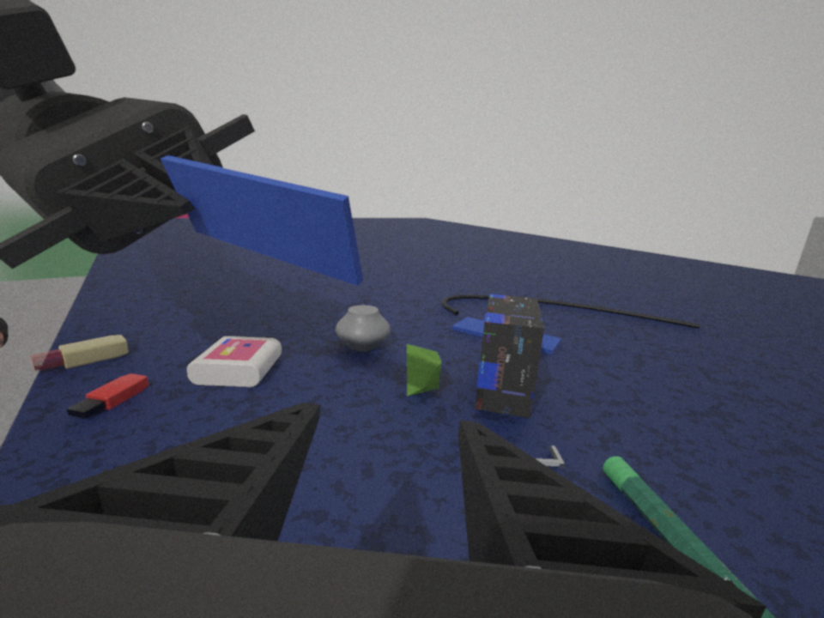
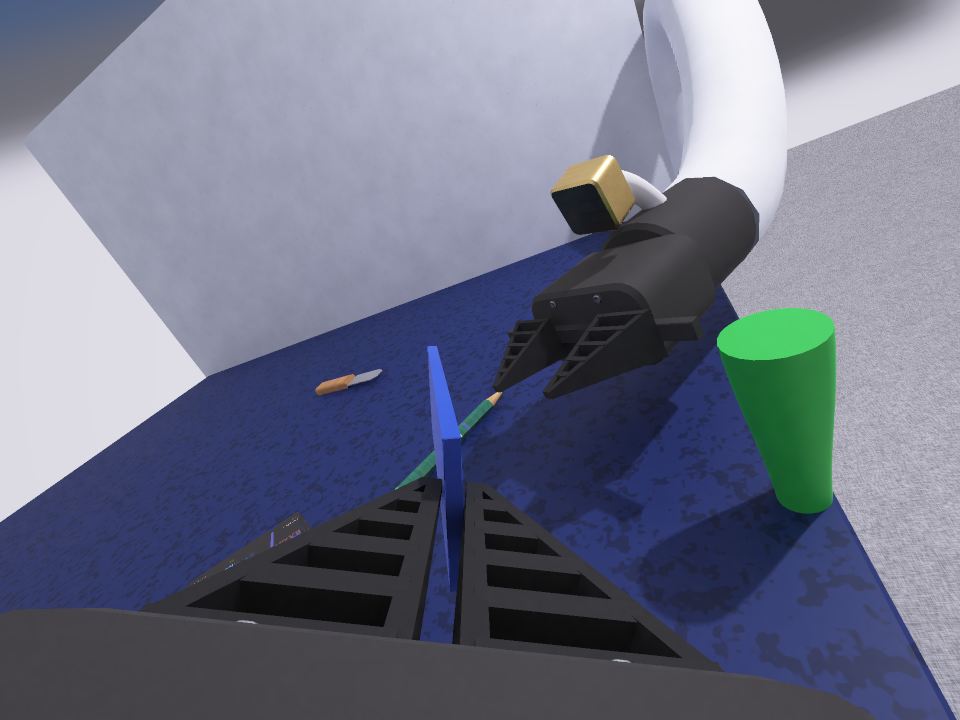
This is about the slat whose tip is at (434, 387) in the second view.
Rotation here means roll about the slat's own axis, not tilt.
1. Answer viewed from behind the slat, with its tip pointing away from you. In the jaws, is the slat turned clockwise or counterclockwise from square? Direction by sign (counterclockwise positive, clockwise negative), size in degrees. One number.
9

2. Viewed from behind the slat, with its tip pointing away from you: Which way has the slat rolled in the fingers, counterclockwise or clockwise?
counterclockwise

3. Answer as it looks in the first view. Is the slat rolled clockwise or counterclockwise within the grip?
clockwise
